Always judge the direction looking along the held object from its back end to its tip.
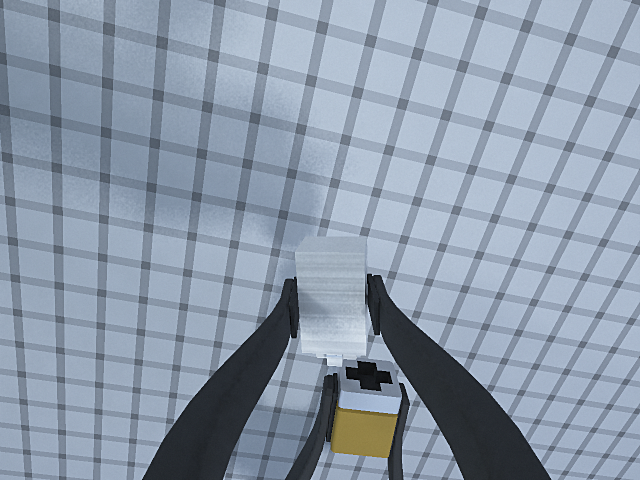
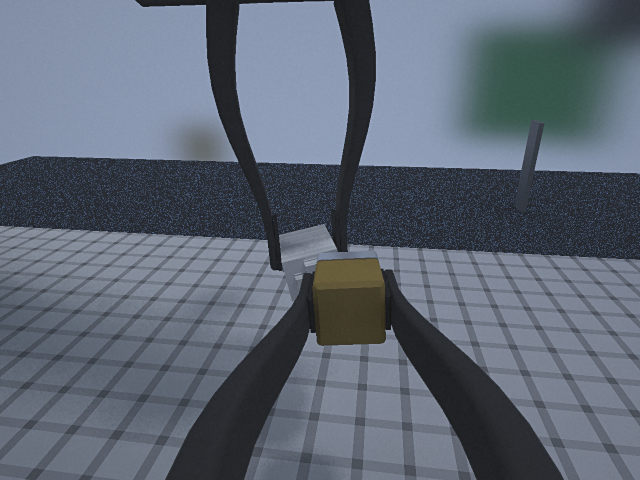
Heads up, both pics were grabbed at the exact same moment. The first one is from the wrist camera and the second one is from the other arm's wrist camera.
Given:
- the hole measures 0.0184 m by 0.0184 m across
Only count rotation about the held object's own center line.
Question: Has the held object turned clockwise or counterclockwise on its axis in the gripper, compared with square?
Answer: Clockwise
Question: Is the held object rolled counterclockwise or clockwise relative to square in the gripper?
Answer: Clockwise
